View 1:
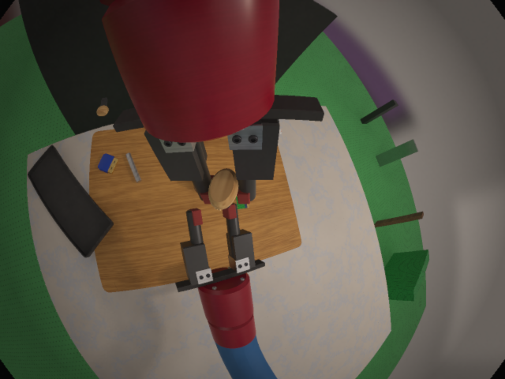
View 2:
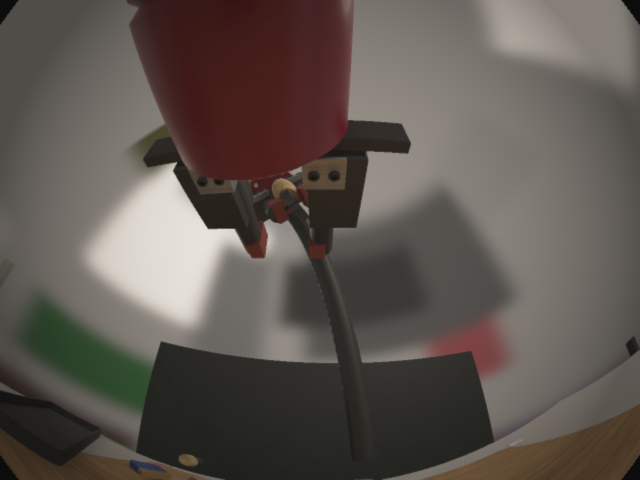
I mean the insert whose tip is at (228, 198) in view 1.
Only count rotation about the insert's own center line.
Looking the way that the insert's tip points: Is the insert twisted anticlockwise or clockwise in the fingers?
clockwise

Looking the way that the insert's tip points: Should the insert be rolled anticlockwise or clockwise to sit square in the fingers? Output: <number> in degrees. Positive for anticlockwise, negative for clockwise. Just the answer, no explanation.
16.4

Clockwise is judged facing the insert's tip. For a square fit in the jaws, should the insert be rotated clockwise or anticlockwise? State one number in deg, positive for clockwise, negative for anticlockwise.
16.4

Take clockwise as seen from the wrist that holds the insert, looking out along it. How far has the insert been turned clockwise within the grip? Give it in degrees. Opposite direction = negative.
16.4

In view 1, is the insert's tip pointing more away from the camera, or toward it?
away
